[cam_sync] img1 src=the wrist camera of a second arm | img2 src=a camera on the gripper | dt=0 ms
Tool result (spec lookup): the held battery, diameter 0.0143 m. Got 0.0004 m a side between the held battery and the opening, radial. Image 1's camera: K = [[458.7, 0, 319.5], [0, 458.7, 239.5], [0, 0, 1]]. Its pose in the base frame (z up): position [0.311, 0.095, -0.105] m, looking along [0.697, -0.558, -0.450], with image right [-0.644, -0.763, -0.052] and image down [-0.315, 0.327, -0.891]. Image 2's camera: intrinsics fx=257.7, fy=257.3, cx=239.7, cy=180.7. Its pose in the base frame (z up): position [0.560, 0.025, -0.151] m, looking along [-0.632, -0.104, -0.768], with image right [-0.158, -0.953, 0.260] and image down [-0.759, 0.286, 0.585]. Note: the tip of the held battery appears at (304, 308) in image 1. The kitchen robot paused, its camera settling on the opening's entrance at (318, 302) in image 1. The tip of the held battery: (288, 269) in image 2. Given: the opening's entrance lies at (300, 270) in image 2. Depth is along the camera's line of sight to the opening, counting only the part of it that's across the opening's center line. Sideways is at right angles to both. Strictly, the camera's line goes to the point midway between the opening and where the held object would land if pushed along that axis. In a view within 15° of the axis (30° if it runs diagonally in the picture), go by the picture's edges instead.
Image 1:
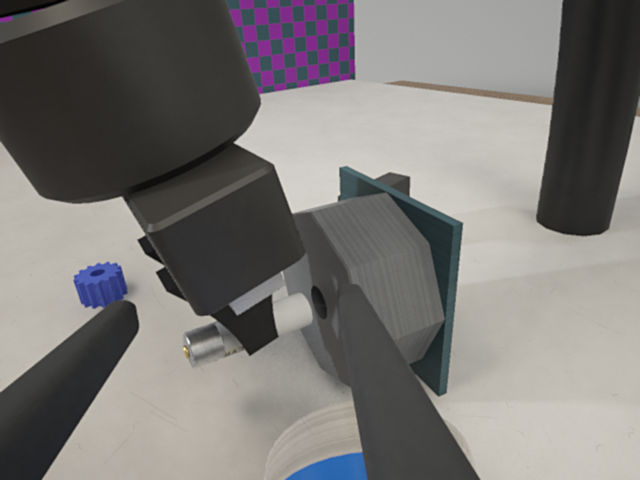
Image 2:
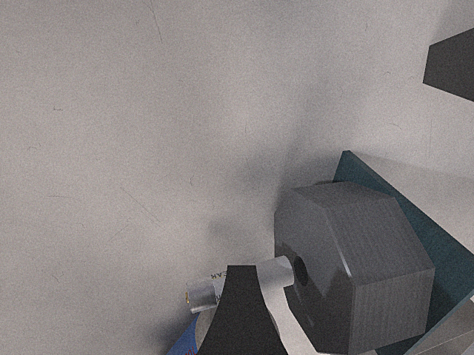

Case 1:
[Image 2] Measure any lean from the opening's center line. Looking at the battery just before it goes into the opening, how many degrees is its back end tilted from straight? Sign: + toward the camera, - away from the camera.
-2°
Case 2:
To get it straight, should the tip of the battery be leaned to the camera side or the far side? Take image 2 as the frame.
Lean it 2° to the far side.
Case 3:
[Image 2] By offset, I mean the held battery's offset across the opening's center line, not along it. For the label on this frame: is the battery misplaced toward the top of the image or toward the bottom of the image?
Top
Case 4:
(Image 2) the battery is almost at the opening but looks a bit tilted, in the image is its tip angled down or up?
its tip is angled up.
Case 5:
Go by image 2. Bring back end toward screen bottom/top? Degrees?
Toward screen top, 3°
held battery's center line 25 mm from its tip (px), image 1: (249, 328)
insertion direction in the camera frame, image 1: [0.89, -0.25, 0.39]
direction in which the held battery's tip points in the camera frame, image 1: [0.86, -0.25, 0.45]
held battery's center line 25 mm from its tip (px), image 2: (240, 282)
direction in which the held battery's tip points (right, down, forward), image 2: [0.96, -0.18, 0.22]
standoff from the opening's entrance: 6.3 mm
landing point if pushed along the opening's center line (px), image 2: (299, 267)
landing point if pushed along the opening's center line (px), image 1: (317, 304)
